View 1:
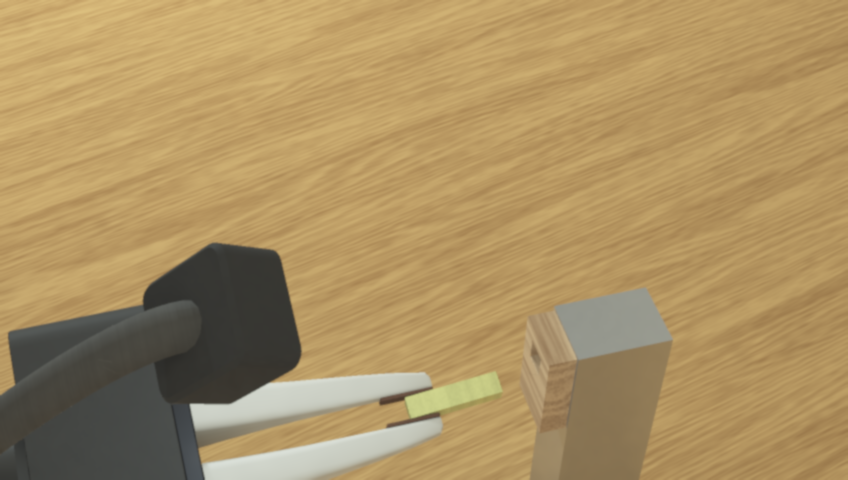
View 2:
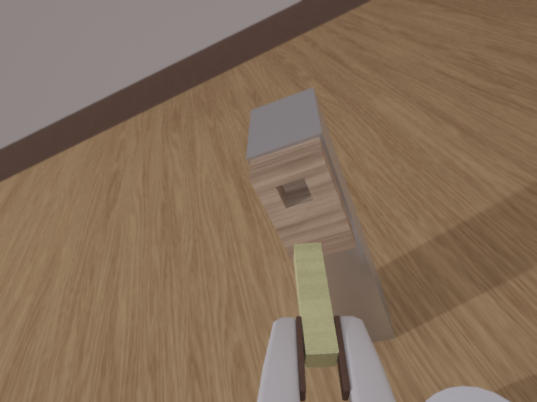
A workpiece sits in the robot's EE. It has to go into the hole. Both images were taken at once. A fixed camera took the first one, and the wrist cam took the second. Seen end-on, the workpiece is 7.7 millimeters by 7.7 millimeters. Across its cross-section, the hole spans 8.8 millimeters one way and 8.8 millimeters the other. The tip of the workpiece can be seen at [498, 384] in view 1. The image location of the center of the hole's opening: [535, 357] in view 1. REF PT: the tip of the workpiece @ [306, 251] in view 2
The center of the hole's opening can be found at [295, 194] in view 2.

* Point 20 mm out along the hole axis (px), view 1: [479, 369]
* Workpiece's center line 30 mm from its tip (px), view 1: [416, 408]
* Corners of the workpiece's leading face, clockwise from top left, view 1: [496, 371], [503, 391], [501, 397], [494, 377]
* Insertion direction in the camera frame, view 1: [0.96, -0.18, 0.21]
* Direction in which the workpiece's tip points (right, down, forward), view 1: [0.96, -0.26, 0.13]
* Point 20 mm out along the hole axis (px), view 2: [298, 240]
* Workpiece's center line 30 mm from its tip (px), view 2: [319, 348]
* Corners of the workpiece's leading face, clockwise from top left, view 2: [293, 243], [320, 242], [319, 258], [293, 260]
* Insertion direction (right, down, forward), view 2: [0.00, -0.63, 0.78]
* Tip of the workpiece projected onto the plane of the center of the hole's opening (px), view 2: [304, 224]
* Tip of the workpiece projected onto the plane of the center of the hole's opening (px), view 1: [531, 377]
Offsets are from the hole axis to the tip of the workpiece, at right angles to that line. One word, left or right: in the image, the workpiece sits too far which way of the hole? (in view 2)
right
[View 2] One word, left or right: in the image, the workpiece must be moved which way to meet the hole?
left
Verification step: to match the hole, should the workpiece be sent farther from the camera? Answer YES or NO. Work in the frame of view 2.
NO
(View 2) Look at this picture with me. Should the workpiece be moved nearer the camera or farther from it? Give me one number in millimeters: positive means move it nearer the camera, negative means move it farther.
+12.3 mm
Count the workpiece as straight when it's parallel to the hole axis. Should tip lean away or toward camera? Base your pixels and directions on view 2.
away
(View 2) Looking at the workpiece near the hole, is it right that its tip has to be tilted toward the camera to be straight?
No
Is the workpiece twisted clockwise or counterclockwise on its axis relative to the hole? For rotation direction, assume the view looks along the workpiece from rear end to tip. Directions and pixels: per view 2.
Clockwise
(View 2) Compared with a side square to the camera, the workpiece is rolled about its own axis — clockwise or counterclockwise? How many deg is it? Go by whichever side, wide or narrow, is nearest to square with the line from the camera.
Clockwise, 6.7°
